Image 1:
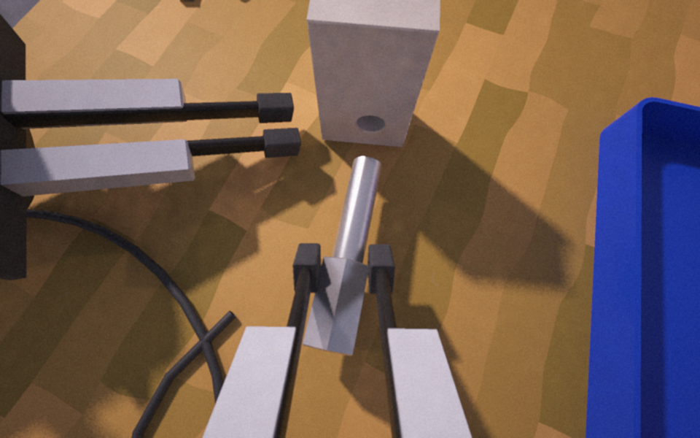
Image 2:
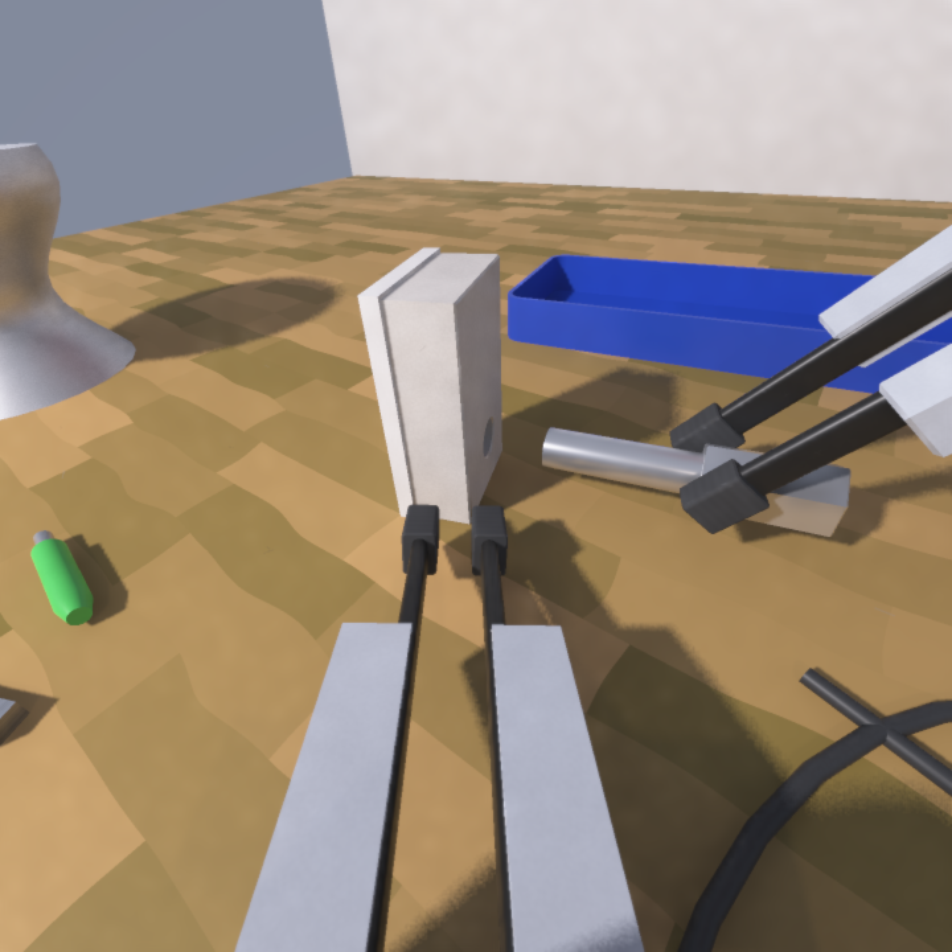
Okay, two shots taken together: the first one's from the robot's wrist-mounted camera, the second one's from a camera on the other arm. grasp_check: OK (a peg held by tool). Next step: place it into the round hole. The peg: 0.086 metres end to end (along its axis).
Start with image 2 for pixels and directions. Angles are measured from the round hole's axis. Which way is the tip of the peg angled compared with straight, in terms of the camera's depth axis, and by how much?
Away from the camera, 5.7°
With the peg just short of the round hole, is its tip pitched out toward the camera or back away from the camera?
Back away from the camera
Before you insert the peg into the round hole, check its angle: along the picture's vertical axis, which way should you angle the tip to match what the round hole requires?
Down
